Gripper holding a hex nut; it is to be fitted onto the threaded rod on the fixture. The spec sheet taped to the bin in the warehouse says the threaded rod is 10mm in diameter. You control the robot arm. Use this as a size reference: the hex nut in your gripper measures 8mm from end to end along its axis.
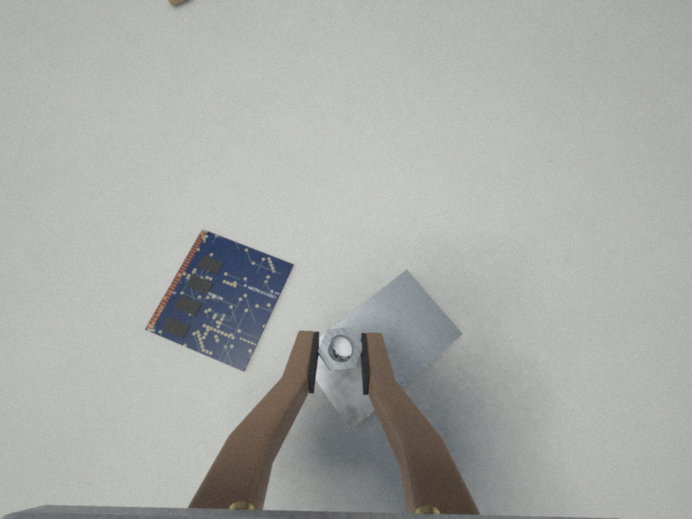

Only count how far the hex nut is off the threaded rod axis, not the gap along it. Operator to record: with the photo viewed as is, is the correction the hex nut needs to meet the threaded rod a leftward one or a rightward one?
Rightward
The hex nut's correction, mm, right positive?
2.5 mm
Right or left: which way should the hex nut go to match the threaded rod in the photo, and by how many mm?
Right, 2.5 mm
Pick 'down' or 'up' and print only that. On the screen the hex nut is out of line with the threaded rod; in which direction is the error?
down
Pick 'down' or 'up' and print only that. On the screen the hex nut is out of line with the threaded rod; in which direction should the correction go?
up
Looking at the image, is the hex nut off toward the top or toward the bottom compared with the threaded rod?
It's off toward the bottom of the image.
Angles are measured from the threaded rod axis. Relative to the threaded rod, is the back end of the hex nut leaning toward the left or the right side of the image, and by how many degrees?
Toward the right side, 6 degrees
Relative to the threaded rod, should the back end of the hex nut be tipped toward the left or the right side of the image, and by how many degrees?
Toward the left side, 6 degrees
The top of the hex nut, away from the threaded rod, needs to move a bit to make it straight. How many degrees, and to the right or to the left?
6° to the left
